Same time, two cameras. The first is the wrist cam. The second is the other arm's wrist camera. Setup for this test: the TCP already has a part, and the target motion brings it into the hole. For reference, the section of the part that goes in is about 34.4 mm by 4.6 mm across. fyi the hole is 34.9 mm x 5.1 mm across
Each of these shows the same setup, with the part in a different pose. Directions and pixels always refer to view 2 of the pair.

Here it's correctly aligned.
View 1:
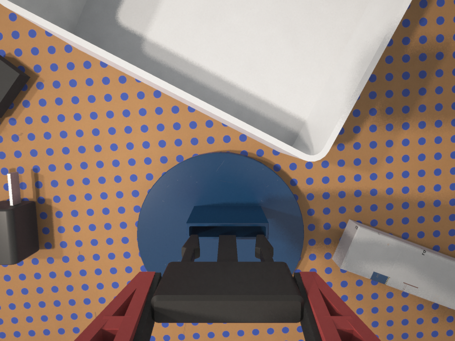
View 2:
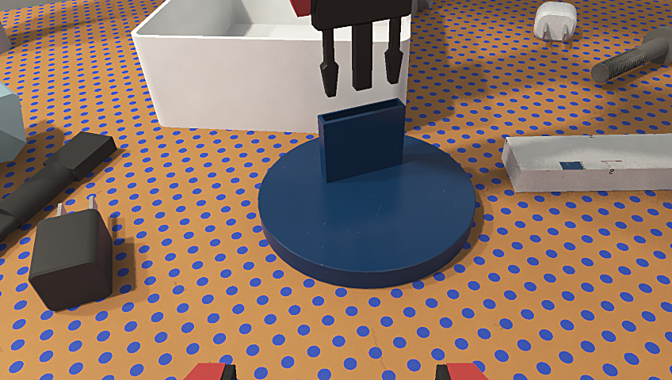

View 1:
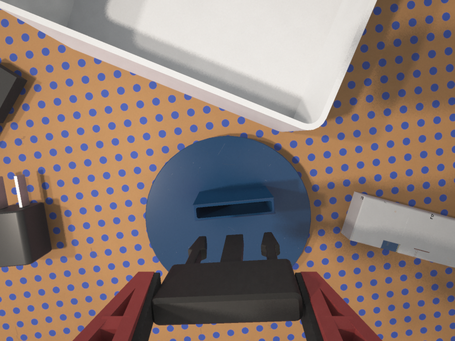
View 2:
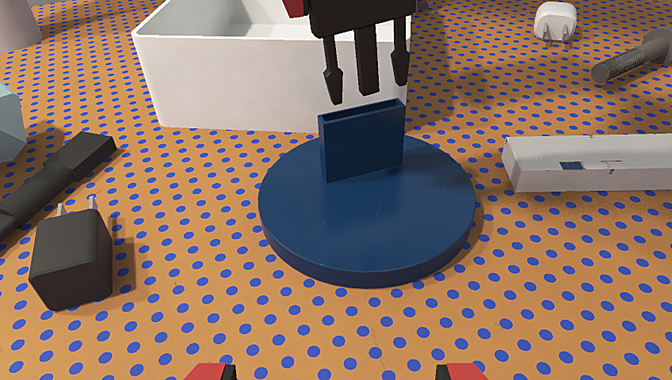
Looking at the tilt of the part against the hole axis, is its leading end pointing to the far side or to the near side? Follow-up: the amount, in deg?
far side, 2 deg

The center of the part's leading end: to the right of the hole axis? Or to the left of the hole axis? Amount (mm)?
right, 2.9 mm

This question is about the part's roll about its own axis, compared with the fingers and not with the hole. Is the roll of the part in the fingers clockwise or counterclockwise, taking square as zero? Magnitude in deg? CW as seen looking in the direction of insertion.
counterclockwise, 5 deg

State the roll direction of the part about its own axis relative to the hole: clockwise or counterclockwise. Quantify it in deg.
0 deg

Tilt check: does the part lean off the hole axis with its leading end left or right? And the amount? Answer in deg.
right, 4 deg

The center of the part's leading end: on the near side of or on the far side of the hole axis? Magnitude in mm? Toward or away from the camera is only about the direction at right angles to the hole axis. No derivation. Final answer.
near side, 8.8 mm
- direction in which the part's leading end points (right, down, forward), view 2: [0.11, 0.74, 0.66]

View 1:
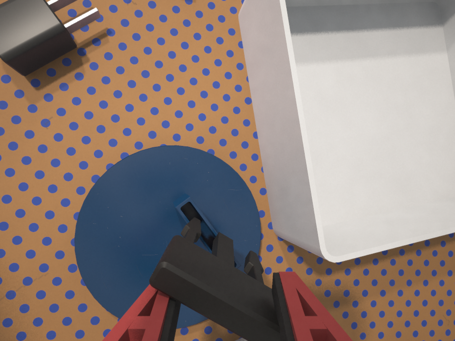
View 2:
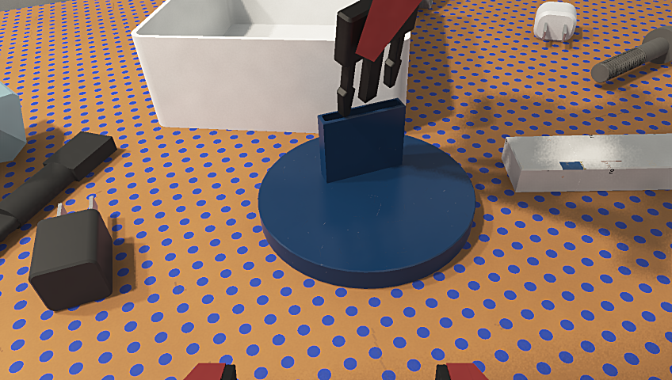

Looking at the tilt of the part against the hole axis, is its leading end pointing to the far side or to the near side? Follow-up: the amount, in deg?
far side, 14 deg

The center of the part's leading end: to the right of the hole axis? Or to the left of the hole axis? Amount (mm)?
right, 2.1 mm

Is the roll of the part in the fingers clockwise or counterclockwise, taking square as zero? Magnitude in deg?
clockwise, 31 deg

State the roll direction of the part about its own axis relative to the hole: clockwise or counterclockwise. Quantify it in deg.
counterclockwise, 23 deg

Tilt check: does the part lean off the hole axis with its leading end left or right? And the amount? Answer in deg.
left, 6 deg

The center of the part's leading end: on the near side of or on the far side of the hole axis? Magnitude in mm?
far side, 5.2 mm
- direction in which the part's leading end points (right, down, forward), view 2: [-0.06, 0.58, 0.81]

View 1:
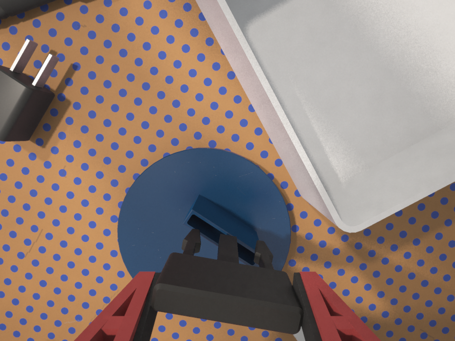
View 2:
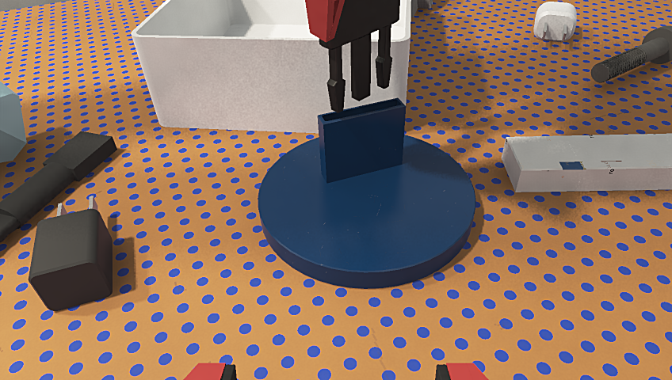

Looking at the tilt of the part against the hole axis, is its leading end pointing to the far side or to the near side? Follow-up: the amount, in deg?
0 deg

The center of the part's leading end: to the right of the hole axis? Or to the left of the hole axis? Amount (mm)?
left, 0.5 mm

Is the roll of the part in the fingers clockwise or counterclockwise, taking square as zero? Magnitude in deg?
clockwise, 10 deg

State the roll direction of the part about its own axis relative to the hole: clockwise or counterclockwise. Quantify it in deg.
counterclockwise, 23 deg

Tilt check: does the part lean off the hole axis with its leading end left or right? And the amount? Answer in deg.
0 deg

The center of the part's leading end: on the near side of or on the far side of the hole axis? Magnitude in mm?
far side, 2.5 mm
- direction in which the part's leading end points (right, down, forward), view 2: [0.03, 0.76, 0.64]
